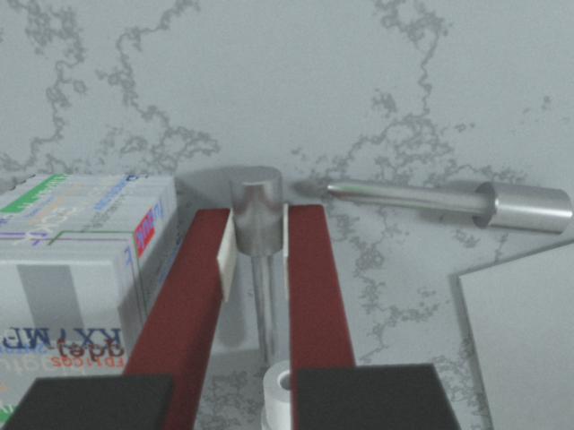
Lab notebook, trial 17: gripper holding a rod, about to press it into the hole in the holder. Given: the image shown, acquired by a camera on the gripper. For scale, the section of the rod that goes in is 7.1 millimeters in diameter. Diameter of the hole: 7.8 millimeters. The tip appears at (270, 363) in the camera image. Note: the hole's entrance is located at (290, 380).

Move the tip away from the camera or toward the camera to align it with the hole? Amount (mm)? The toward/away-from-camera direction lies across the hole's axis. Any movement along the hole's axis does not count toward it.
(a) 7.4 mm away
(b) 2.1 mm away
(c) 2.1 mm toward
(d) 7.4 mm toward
d
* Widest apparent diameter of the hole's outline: 22 px
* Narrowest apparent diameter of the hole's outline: 17 px
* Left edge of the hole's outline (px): (279, 381)
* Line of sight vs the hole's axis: 43°
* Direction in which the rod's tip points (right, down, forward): [0.04, 0.90, 0.42]
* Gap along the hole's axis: 1.3 mm
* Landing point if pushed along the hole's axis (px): (270, 365)
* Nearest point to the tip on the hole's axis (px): (290, 377)
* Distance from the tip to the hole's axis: 9.9 mm
